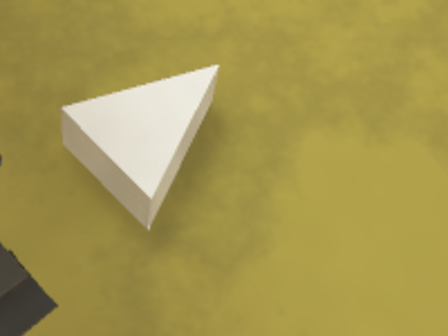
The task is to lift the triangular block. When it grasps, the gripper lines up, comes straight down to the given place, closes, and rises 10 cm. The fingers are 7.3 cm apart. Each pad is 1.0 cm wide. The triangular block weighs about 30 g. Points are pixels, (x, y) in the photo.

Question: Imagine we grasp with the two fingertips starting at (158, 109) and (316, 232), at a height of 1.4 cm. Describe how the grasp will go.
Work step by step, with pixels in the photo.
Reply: Way in: a finger hits the triangular block at (167, 85).
Answer: A finger hits the triangular block on the way in.
